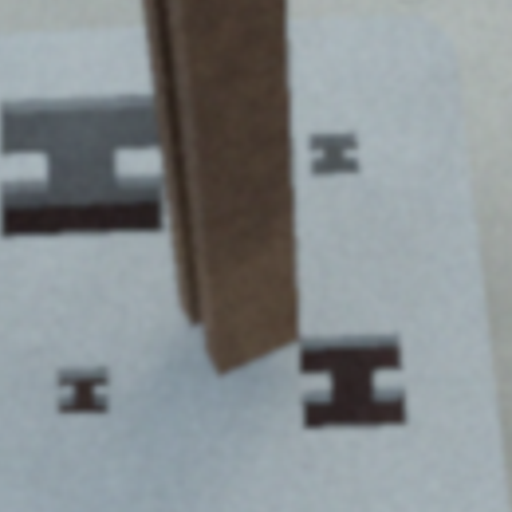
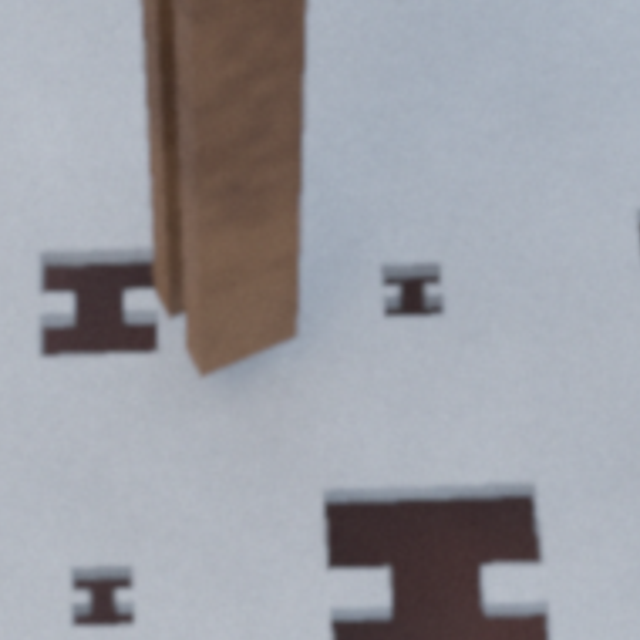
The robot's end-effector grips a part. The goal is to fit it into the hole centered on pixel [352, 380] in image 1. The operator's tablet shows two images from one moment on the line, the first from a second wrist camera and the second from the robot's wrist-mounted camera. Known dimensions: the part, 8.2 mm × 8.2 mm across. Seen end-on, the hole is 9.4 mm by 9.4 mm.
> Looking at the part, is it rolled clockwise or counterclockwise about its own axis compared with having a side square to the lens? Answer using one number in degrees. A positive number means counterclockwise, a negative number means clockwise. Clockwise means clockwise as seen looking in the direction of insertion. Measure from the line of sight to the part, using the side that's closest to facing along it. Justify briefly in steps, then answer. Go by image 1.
Across its tip, its midline runs from (198, 341) to (279, 304)
Square to the camera, that would run from (194, 326) to (284, 319)
So it's rolled about 22° counterclockwise
So: +22

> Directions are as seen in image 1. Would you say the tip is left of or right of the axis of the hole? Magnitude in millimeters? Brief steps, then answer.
Tip at (239, 322), hole at (352, 380)
Gap along the axis ≈ 4.5 mm
Pushed straight in, it lands at (240, 346)
Its miss has a component of 112.2 px left
Scale that way ≈ 10.89 px/mm
Offset = 112.2 / 10.89 = 10.3 mm
So: Left, 10.3 mm

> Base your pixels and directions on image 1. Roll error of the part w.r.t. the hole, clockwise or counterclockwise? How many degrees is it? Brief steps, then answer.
Across its tip, its midline runs from (198, 341) to (279, 304)
Matched to the hole, that would run from (194, 325) to (284, 320)
So it's rolled about 24° counterclockwise
So: Counterclockwise, 24 deg

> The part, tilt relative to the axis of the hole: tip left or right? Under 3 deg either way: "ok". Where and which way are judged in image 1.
ok

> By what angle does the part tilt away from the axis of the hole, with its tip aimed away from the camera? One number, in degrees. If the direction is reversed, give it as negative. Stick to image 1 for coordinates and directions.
+1

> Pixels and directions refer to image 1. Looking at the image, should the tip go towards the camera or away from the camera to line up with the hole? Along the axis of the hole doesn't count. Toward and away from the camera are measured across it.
Towards
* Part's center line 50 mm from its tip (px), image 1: (213, 13)
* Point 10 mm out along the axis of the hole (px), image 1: (354, 327)
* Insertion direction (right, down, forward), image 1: [0.08, 0.58, 0.81]
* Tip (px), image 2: (226, 314)
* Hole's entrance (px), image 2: (98, 301)
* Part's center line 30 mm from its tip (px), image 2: (223, 97)
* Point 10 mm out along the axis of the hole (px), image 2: (90, 238)
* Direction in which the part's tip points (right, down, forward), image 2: [0.06, 0.60, 0.80]
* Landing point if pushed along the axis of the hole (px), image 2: (227, 342)
